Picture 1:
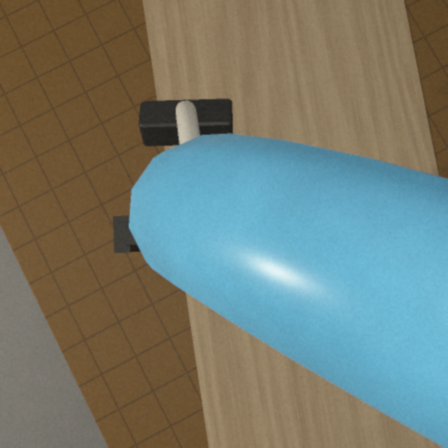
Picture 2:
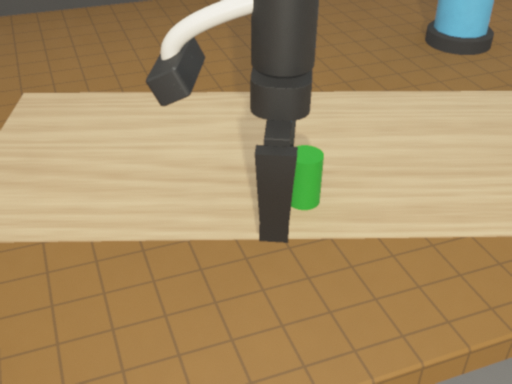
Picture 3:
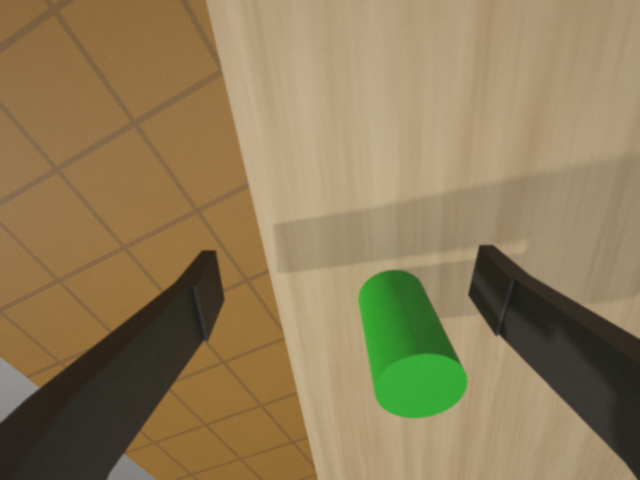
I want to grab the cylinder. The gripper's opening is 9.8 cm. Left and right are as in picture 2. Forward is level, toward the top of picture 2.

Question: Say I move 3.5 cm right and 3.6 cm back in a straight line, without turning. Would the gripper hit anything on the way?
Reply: Yes.
